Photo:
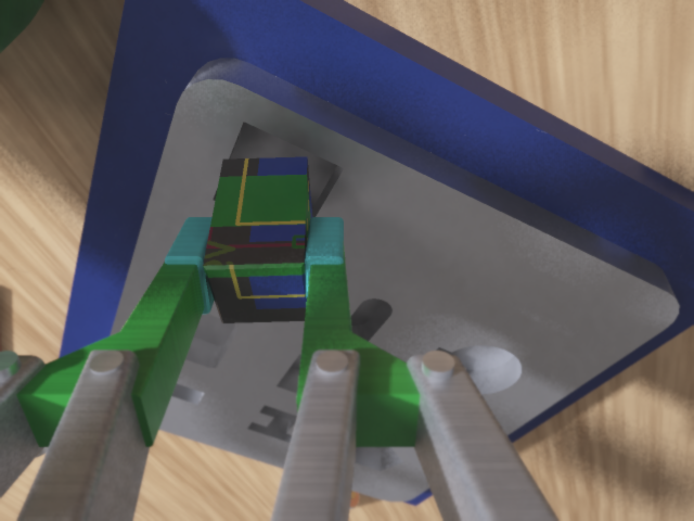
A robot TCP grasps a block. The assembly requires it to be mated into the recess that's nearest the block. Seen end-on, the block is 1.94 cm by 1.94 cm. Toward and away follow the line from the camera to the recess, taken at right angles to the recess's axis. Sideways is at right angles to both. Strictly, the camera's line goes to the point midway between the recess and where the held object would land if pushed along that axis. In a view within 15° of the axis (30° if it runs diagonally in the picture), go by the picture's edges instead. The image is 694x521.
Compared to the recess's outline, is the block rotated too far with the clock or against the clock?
against
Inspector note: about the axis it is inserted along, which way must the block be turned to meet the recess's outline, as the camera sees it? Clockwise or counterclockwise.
clockwise
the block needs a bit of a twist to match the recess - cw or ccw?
cw
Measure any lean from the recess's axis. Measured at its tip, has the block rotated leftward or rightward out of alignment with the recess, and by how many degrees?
Leftward, 9°
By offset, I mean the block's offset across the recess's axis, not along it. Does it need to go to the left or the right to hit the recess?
right
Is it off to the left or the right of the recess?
left
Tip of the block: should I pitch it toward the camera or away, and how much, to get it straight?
Away, 3°
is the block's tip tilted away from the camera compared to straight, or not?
no
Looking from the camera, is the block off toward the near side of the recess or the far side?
Near side
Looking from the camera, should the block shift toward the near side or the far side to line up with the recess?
Far side
